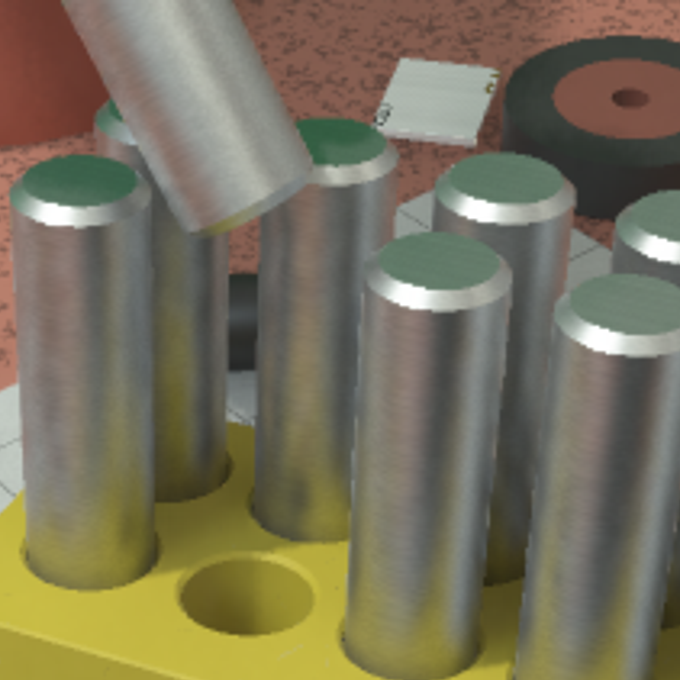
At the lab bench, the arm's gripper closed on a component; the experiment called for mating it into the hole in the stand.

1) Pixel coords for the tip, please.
(254, 209)
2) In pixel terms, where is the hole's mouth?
(247, 592)
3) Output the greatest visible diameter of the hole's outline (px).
134
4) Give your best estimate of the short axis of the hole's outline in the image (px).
78
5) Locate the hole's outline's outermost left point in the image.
(180, 591)
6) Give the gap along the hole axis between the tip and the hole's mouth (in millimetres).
67.5
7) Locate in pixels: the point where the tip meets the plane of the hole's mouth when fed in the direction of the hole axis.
(247, 592)
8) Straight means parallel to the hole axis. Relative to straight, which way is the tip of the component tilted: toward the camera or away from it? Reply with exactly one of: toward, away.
toward
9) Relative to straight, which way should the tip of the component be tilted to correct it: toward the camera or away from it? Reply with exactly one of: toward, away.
away
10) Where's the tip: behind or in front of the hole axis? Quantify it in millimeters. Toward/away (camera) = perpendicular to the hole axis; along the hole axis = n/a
0.1 mm in front
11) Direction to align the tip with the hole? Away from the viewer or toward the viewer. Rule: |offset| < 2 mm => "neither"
neither
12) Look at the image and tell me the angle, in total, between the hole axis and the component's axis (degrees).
34
